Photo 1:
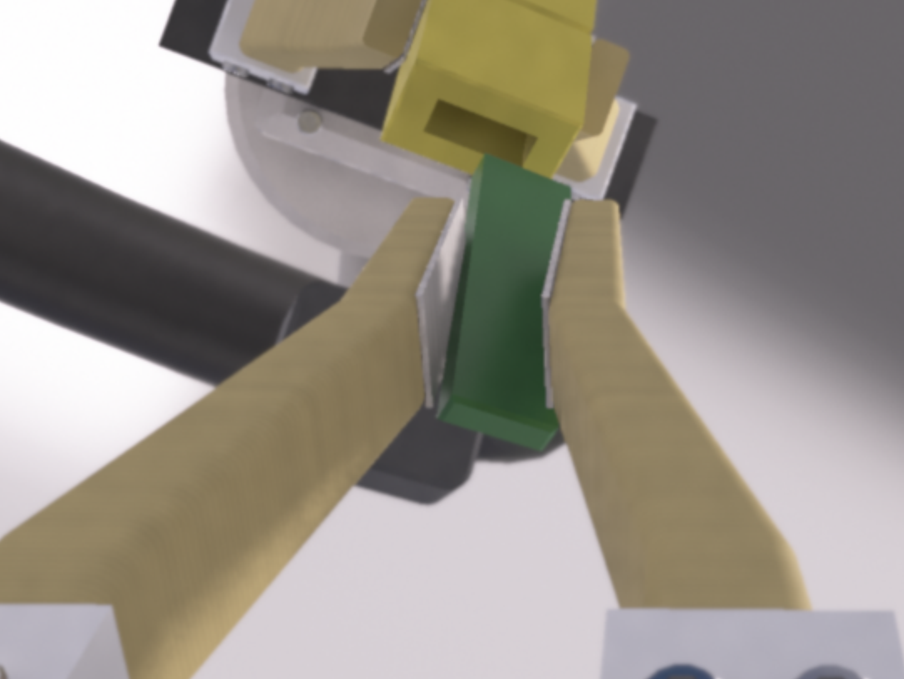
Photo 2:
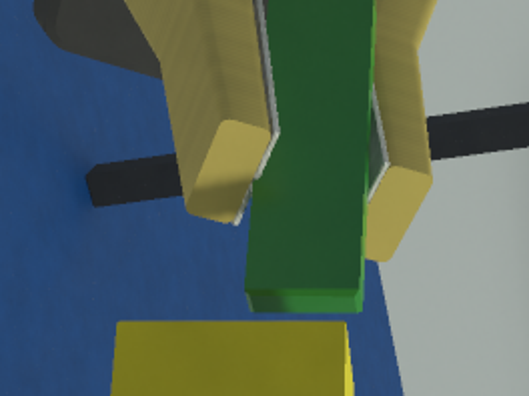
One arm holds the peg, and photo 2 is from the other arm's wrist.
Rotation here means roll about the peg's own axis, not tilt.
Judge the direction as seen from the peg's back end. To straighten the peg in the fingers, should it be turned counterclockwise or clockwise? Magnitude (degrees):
Counterclockwise, 28 degrees
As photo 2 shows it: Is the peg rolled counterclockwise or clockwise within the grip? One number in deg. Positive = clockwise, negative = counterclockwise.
-28
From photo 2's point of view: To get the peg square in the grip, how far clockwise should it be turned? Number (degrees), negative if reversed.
+28
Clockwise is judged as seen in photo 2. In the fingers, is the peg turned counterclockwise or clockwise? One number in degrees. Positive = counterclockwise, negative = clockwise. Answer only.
+28
